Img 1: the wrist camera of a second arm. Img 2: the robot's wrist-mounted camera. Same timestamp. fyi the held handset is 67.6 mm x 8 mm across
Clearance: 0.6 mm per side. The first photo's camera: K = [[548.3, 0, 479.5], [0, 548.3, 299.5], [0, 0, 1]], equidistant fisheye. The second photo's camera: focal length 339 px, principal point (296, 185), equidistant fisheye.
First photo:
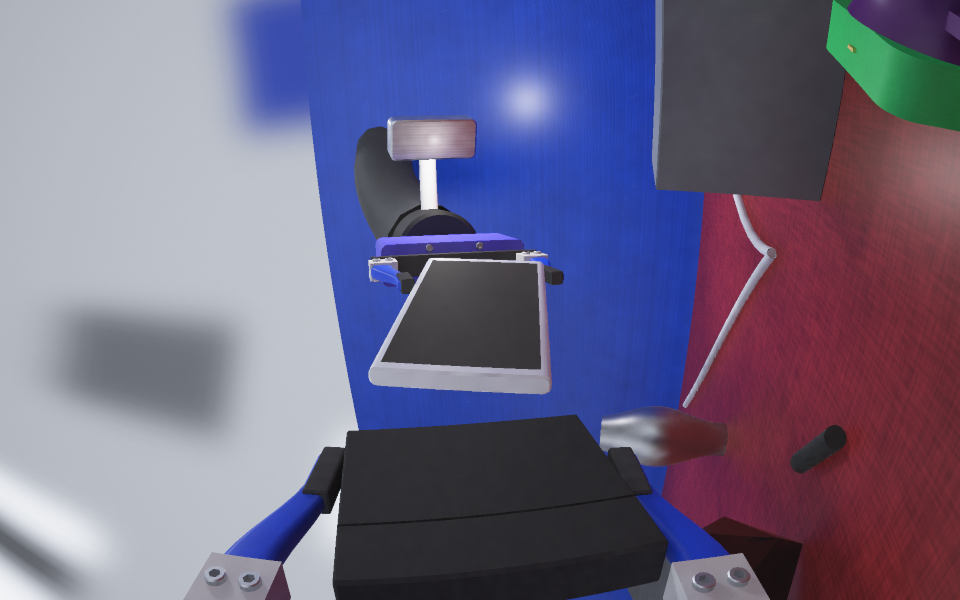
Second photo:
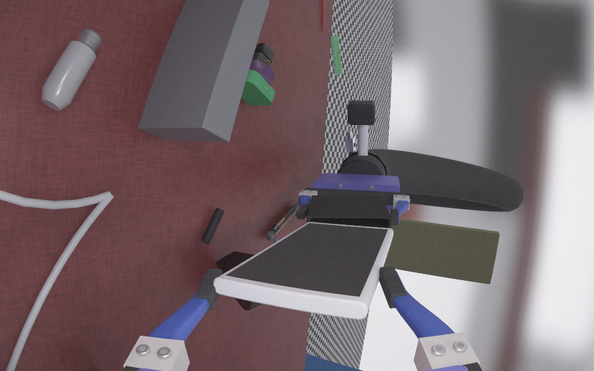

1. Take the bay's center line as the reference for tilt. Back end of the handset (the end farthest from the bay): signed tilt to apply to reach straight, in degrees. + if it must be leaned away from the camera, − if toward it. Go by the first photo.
4.0°
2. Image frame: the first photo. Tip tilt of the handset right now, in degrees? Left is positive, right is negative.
+15.7°
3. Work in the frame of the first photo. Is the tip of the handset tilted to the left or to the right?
The tip is tilted to the left.
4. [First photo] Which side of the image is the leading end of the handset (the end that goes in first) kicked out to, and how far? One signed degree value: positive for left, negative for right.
15.7°
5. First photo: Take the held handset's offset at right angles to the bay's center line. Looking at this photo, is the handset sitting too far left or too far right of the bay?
It's sitting too far right.
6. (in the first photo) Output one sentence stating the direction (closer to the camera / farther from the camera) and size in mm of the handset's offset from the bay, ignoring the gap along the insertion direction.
The handset is 5.6 mm closer to the camera.
